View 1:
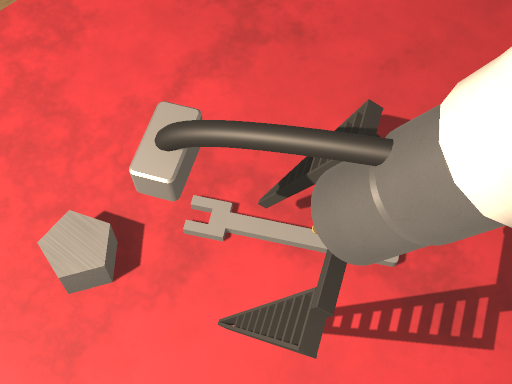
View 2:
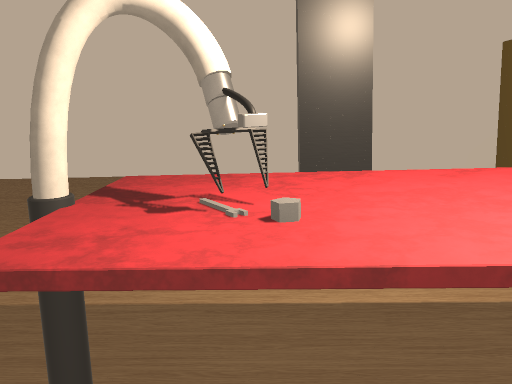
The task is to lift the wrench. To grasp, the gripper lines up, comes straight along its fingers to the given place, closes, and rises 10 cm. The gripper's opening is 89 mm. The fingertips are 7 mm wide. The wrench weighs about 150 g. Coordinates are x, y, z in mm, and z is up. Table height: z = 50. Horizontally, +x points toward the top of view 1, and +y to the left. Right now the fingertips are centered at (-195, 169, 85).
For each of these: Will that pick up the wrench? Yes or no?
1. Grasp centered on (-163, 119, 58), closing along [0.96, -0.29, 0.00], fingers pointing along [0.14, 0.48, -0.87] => Yes
